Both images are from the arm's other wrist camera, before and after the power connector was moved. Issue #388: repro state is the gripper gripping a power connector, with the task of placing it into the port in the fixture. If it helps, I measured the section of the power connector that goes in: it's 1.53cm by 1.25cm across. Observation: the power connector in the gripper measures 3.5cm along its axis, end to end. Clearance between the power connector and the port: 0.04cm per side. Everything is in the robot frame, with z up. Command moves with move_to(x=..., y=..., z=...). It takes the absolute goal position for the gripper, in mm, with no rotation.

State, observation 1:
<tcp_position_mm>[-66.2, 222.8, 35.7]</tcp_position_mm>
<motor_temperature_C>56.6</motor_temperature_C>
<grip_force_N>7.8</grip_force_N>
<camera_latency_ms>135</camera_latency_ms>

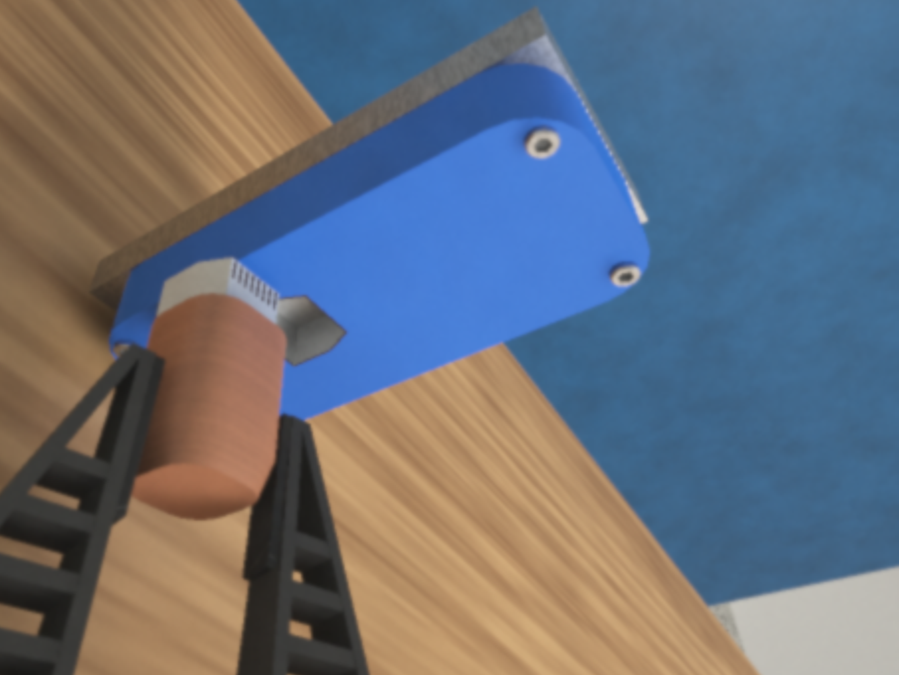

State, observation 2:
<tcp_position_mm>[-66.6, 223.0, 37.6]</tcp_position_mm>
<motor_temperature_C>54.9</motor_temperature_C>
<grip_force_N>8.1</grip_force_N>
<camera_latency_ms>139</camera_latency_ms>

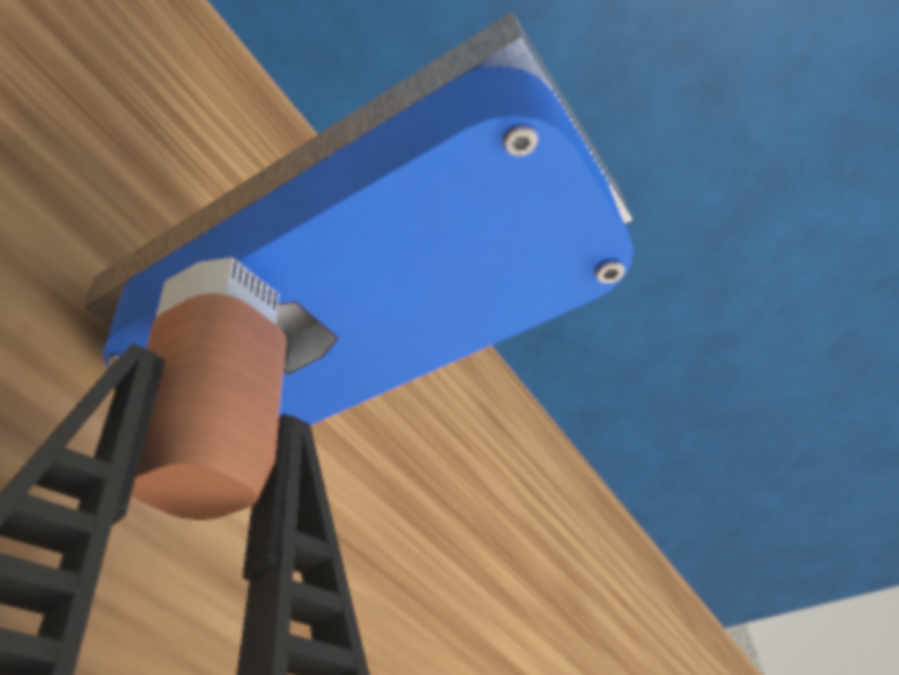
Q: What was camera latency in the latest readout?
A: 139 ms
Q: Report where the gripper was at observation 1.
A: [-66.2, 222.8, 35.7]
